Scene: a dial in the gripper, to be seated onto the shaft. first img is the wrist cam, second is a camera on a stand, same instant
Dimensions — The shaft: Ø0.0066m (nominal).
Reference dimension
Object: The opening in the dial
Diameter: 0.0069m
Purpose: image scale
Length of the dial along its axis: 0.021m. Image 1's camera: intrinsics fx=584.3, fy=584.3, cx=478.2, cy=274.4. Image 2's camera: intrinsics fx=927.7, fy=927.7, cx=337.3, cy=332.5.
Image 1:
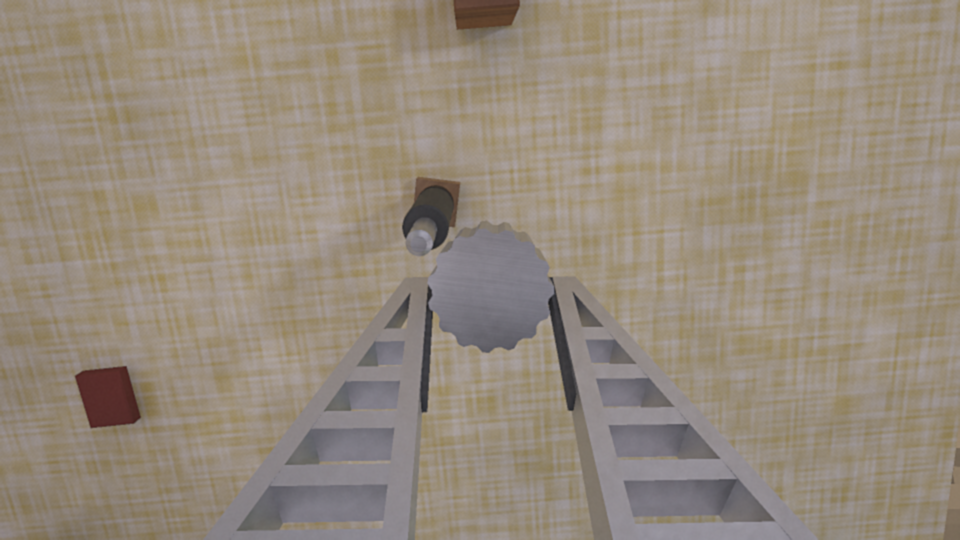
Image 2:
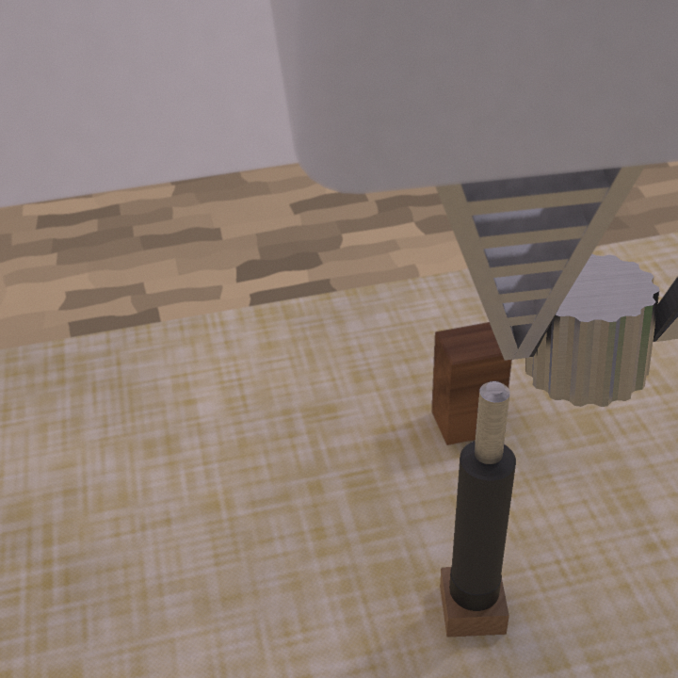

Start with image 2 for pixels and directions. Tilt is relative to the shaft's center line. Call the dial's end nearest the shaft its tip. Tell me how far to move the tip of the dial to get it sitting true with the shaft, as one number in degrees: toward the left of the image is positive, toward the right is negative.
4.4°

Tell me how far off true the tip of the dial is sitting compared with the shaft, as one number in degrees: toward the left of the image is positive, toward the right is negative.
-4.4°

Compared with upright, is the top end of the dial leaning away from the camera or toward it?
away

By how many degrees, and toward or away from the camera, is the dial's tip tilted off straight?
3.4 degrees, toward the camera.

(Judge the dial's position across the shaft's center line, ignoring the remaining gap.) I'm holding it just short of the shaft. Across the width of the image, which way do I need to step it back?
To the left.

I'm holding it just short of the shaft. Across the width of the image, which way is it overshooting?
To the right.

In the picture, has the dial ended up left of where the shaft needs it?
No
